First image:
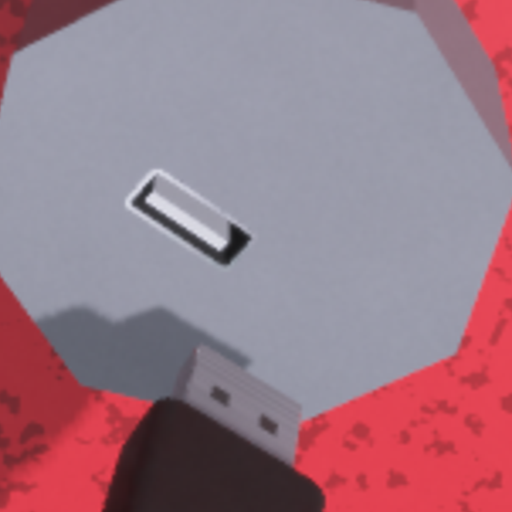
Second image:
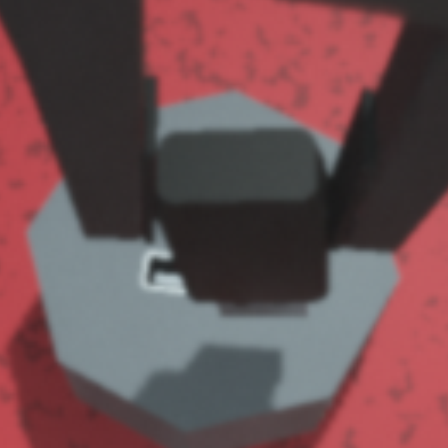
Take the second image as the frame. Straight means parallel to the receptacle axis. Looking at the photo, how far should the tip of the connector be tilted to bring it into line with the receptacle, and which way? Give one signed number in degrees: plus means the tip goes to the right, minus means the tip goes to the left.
-6.4°
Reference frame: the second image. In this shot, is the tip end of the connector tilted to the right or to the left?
It's tilted to the right.
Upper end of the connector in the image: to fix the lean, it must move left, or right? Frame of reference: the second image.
right
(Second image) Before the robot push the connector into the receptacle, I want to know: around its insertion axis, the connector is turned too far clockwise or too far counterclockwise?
Too far counterclockwise
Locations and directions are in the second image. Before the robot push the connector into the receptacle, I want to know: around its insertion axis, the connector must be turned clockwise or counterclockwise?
Clockwise
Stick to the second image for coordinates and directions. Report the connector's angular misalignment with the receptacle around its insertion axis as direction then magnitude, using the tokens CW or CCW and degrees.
CCW 6.7
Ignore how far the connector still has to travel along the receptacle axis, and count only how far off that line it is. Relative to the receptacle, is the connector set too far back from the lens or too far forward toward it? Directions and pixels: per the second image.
Too far forward toward the lens, 7.5 mm.
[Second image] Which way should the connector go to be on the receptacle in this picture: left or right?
left
